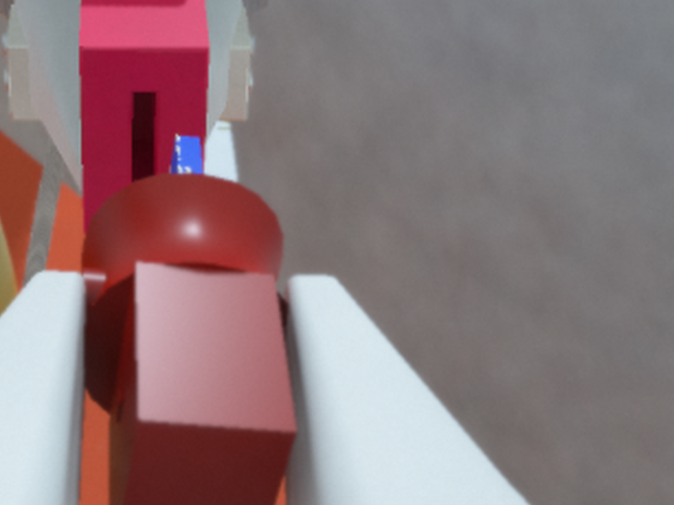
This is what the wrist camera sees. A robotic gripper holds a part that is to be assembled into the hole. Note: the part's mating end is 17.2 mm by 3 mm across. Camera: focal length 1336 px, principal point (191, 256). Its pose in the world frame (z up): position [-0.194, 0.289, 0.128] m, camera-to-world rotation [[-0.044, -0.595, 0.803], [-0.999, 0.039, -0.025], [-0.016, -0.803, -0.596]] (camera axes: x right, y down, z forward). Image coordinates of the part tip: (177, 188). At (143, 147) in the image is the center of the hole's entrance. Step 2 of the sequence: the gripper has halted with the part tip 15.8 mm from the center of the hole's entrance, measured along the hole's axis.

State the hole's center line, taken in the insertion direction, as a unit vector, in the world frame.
[1.00, 0.00, 0.04]
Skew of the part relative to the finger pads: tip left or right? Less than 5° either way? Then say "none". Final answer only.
none
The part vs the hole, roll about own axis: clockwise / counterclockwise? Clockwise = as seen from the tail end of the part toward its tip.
clockwise
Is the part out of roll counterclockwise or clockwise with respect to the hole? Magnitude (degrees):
clockwise, 7°
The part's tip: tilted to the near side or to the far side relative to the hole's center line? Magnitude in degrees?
0°
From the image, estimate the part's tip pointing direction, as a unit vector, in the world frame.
[1.00, 0.00, 0.04]
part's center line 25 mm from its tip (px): (185, 315)
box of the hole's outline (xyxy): [132, 94, 155, 196]
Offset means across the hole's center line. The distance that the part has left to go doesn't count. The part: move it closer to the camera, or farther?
Farther
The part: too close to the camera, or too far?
Too close
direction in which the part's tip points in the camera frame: [-0.04, -0.63, 0.78]
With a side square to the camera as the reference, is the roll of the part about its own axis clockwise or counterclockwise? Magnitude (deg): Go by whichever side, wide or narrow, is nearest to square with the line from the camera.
clockwise, 11°
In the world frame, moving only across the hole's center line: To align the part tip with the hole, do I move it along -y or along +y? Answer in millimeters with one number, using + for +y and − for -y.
+4
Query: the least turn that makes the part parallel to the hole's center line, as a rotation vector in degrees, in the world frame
[0, 0, 0]
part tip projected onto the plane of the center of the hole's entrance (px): (173, 121)
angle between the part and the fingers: 3°
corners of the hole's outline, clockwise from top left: (132, 94), (155, 94), (154, 196), (132, 196)
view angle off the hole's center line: 34°
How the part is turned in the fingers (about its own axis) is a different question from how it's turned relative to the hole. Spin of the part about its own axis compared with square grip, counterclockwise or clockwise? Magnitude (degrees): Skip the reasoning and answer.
clockwise, 7°
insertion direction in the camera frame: [-0.04, -0.63, 0.78]
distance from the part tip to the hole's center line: 6 mm
